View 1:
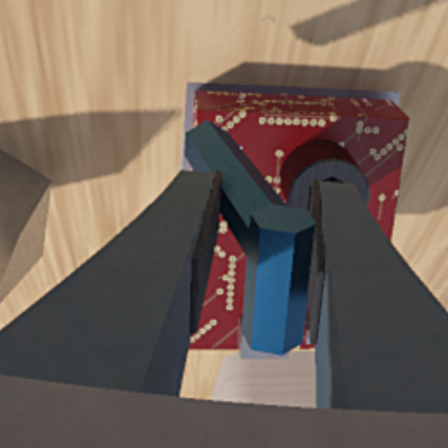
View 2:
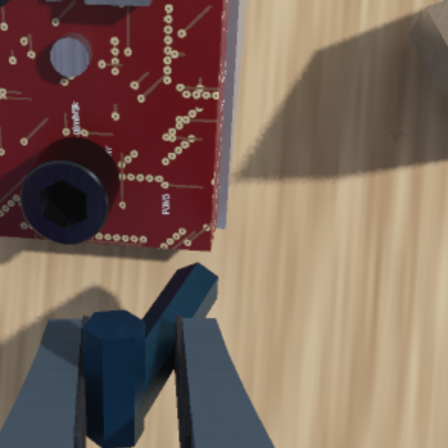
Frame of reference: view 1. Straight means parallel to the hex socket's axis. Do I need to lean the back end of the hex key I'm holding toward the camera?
Yes.

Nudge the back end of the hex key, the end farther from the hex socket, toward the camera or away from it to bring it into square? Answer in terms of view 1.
Toward the camera

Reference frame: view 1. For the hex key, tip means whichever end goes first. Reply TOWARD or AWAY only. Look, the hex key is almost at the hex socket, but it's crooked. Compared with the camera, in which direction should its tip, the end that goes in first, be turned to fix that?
AWAY

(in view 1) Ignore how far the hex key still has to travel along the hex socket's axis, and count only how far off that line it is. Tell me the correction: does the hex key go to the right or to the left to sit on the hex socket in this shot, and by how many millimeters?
To the right, 17.8 millimeters

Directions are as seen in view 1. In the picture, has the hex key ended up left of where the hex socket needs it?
Yes

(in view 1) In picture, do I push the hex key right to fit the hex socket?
Yes

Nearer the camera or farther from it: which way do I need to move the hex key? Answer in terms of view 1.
Farther from it.

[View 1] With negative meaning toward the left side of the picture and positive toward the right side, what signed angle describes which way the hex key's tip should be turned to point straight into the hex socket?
+10°

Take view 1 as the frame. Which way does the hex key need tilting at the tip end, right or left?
Right
